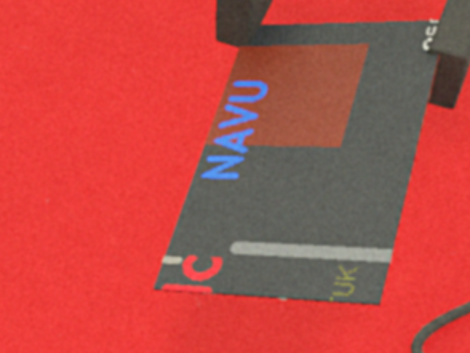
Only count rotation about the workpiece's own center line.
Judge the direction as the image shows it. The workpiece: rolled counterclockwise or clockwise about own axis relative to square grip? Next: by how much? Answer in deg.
19 degrees counterclockwise
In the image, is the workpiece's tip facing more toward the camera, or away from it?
toward
